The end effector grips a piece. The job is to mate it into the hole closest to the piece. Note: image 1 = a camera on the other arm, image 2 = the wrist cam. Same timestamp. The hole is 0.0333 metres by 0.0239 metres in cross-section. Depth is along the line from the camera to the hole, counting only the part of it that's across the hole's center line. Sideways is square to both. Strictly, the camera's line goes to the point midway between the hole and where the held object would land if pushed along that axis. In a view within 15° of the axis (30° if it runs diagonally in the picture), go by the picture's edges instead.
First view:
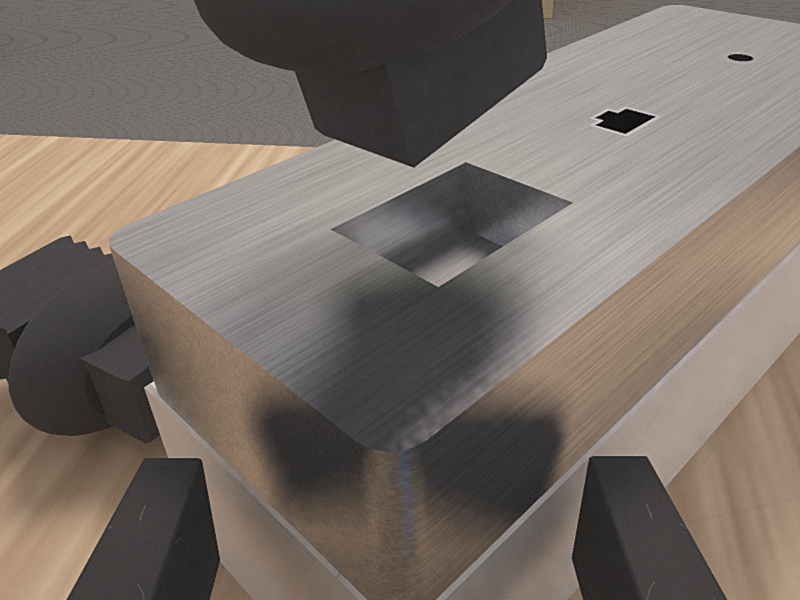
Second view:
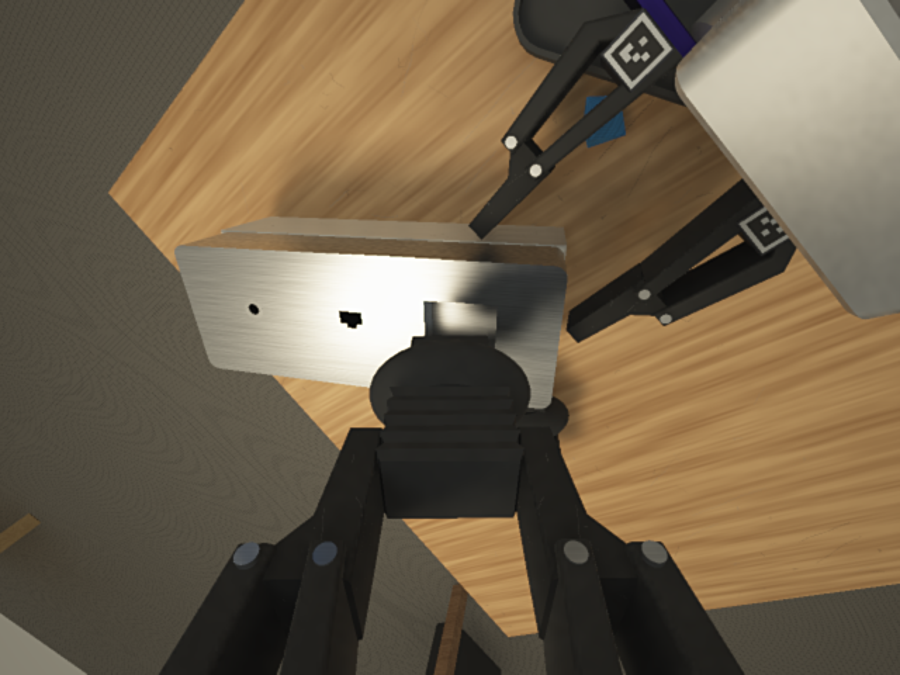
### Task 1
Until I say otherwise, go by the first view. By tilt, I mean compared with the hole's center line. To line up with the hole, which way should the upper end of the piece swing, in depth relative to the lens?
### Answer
Away from the lens
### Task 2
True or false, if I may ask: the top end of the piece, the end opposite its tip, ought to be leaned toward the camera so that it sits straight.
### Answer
False
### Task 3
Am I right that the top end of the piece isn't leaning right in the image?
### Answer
Yes
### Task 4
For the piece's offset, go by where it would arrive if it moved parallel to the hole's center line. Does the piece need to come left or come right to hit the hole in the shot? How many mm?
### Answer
Right, 3 mm
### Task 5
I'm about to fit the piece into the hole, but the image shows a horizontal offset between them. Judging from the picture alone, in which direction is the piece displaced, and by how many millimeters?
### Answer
Left, 3 mm.
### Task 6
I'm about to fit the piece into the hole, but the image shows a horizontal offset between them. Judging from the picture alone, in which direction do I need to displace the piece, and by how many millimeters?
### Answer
Right, 3 mm.
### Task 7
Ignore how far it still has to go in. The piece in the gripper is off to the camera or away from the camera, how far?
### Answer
Away from the camera, 4 mm.
